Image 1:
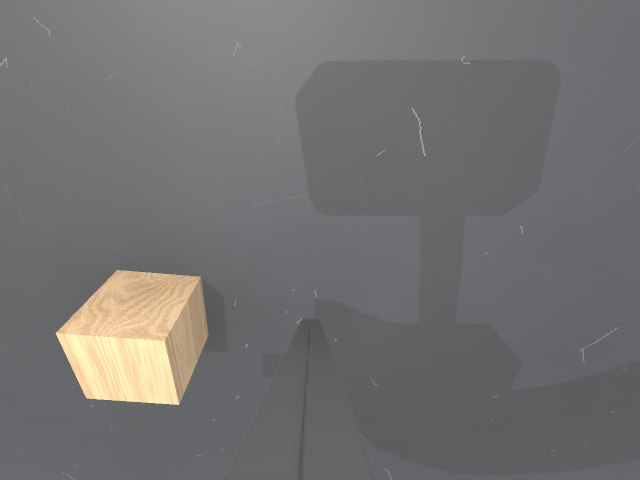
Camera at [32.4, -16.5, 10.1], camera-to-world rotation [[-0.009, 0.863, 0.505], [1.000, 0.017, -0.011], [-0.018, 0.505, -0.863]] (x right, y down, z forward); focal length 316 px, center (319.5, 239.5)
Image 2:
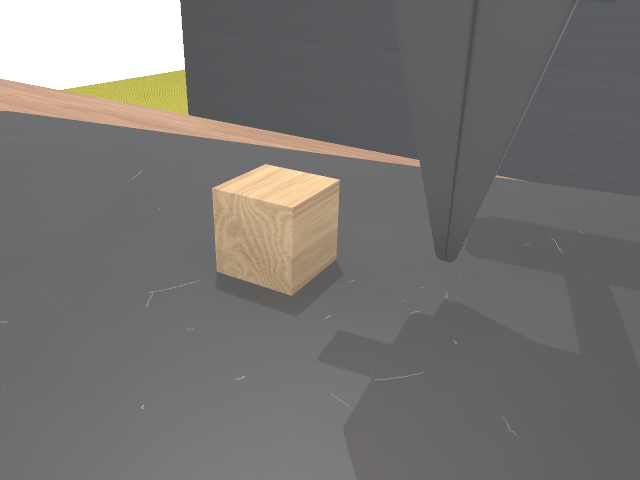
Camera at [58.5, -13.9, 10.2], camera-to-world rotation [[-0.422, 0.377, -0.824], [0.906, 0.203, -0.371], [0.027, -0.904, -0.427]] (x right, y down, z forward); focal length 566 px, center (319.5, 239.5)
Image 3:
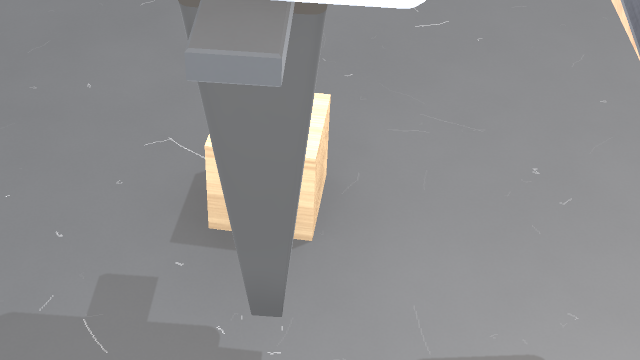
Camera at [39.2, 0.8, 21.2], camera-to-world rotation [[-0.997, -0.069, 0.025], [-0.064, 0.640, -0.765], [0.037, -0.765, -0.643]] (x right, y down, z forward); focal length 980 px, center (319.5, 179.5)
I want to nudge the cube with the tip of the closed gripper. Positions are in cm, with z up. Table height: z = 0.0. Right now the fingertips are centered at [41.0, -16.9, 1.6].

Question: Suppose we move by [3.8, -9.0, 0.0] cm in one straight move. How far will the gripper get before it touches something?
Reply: About 4.3 cm

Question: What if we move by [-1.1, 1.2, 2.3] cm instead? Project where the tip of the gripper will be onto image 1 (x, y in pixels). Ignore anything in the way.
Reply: [349, 354]

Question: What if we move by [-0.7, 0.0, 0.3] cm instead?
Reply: [310, 315]

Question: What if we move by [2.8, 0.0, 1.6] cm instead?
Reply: [309, 410]
